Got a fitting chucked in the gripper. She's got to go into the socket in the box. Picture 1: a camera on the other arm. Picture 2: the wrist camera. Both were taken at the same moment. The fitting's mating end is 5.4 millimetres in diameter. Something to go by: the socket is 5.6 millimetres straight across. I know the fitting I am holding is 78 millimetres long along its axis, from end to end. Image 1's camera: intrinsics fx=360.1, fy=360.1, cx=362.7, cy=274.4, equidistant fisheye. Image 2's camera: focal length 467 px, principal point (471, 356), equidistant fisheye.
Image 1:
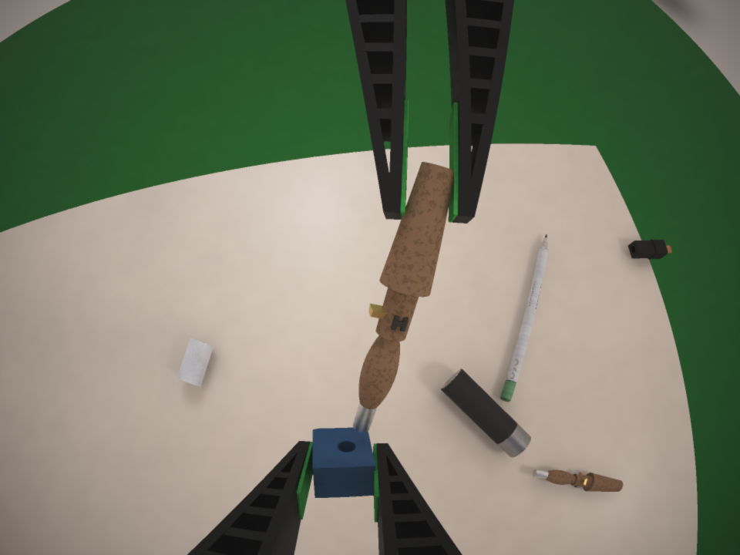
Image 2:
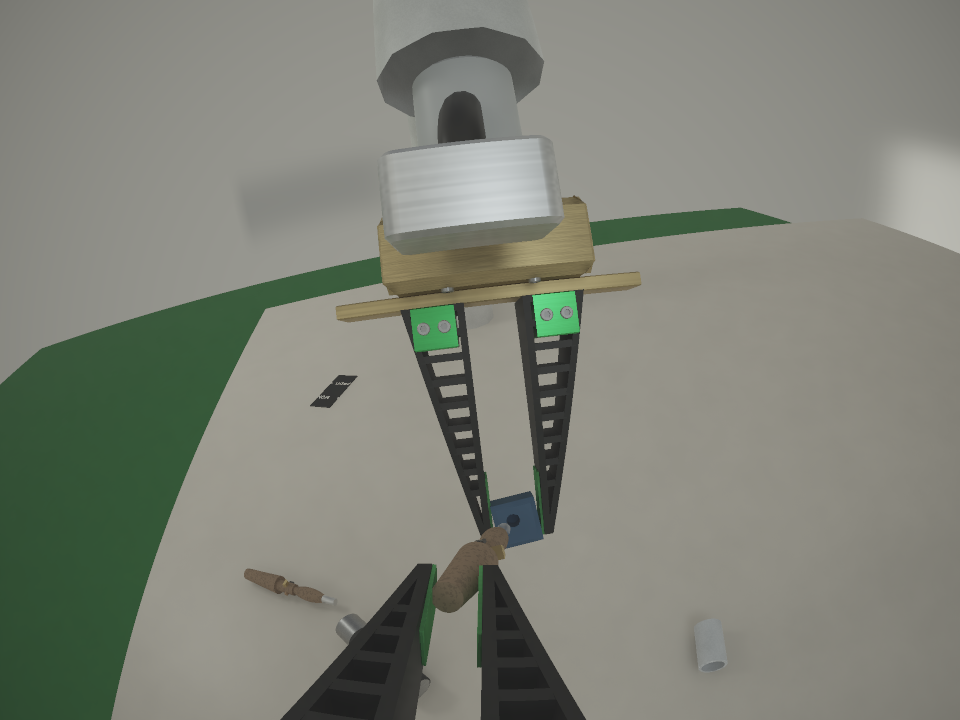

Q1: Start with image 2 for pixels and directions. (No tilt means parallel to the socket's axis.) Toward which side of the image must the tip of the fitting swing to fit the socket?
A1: Left

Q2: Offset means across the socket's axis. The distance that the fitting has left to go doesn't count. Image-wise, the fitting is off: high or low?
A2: Low

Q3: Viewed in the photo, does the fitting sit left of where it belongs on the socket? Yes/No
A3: Yes

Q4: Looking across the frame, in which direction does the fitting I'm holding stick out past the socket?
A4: To the left.

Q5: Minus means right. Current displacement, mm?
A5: 4 mm
